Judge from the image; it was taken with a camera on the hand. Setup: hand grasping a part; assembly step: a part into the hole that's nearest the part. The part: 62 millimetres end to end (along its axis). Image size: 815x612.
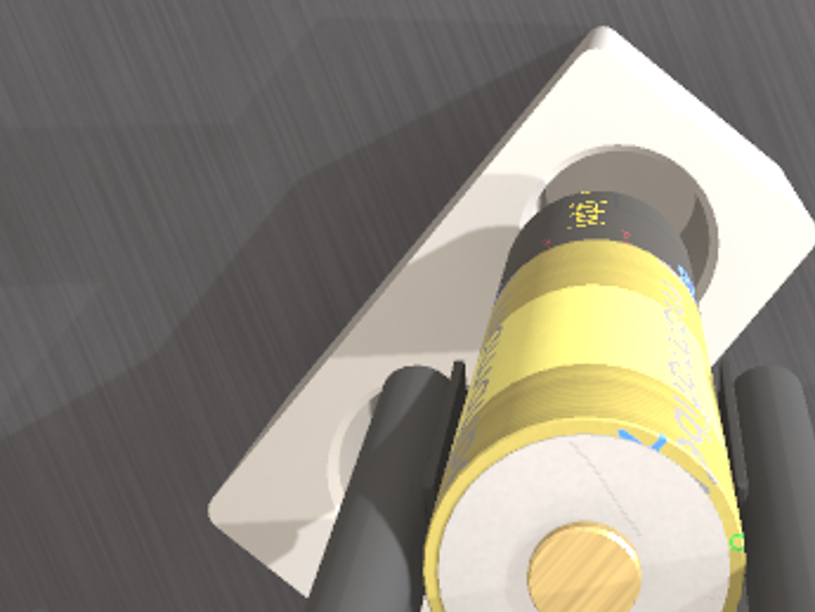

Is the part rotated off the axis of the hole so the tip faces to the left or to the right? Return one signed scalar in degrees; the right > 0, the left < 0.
-1

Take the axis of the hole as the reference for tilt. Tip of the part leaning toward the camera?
Yes

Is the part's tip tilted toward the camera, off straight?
Yes.

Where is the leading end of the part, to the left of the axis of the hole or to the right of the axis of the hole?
left

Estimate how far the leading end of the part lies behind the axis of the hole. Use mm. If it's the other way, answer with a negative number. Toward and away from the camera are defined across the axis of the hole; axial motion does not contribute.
+4

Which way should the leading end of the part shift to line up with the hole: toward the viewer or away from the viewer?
toward

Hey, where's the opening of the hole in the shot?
(618, 244)

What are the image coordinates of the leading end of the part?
(598, 280)

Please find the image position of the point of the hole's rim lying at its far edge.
(611, 333)

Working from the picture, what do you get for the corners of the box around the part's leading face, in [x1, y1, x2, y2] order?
[504, 190, 691, 368]

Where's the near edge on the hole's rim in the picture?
(625, 153)

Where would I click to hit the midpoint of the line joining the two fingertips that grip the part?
(593, 408)

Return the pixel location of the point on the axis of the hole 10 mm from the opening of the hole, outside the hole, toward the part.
(617, 266)

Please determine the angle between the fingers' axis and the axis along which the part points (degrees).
14 degrees

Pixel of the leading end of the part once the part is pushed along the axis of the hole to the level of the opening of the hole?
(600, 261)

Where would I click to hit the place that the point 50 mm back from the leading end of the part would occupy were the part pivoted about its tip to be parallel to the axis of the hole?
(579, 467)
